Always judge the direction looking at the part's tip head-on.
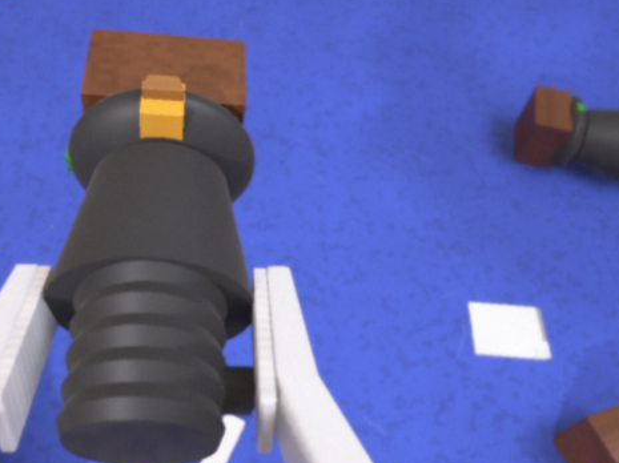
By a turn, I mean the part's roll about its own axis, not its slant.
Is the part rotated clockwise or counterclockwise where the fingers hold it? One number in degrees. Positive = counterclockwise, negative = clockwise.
5

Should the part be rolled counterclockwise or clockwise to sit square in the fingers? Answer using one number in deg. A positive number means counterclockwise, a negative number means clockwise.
-5
